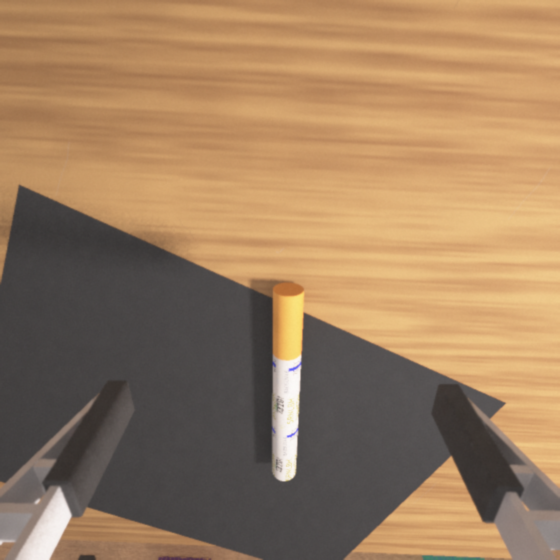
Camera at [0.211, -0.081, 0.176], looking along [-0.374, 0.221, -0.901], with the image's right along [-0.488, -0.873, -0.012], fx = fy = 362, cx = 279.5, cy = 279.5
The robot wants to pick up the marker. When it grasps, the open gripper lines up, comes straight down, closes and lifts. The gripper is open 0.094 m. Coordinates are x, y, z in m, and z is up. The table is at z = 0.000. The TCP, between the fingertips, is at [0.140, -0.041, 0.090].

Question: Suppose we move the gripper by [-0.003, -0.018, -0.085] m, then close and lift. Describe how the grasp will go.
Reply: The fingers miss it, and close on air.

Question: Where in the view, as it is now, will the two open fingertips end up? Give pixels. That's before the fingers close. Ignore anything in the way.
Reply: [224, 268] and [408, 269]
